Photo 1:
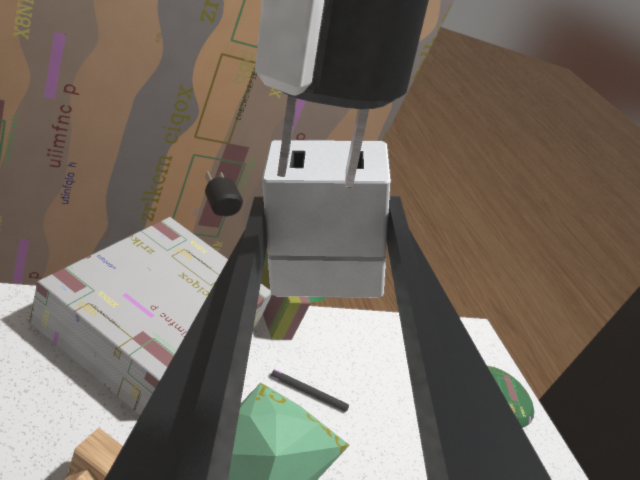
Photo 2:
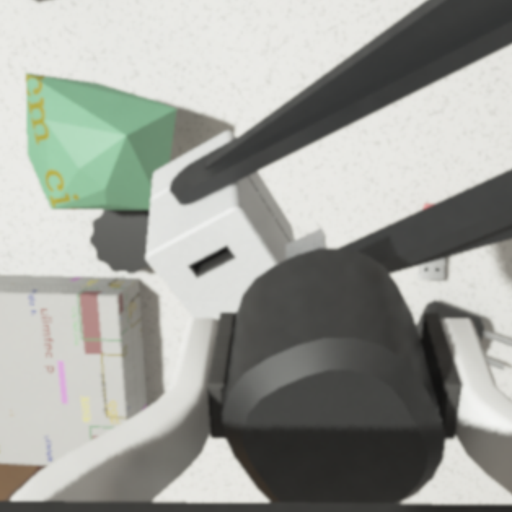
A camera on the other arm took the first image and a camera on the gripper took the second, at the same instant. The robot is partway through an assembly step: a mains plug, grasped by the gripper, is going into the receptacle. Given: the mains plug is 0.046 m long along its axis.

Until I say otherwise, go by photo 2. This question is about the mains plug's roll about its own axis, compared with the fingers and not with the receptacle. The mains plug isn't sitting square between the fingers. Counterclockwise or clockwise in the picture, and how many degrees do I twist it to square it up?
Clockwise, 27.6°

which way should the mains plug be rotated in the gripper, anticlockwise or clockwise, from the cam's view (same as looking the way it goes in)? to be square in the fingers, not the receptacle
clockwise

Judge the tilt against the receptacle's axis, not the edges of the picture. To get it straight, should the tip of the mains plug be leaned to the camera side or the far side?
Lean it 8.1° to the camera side.

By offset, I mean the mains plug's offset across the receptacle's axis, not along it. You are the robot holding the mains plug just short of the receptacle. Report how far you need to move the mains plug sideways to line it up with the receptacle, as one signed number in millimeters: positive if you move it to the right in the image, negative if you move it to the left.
-15.9 mm

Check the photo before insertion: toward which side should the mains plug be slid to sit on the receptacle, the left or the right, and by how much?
The left, 15.9 mm

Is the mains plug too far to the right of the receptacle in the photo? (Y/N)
Y

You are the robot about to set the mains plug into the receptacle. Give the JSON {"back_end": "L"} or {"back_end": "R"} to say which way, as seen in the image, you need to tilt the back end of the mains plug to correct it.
{"back_end": "R"}

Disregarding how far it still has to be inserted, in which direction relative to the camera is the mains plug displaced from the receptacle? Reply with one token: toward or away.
toward
